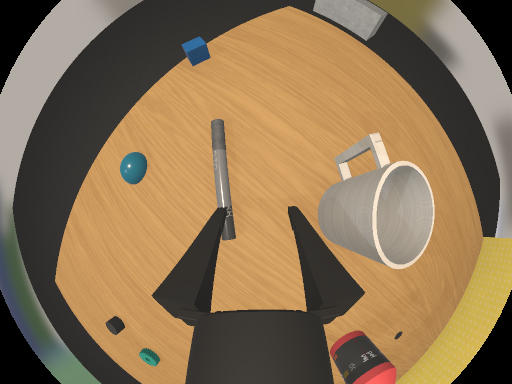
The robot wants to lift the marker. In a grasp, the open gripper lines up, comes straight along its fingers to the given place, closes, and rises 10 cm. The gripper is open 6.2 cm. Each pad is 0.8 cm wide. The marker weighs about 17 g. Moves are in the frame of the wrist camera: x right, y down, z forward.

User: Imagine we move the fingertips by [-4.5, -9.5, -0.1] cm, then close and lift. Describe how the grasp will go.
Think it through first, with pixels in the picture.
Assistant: Open fingertips: [188, 122] and [244, 118]
Their height above the table: 3.4 cm
Way in: clear.
Between the pads: nothing. They close 1.9 cm short of it.
Answer: The fingers miss it, and close on air.
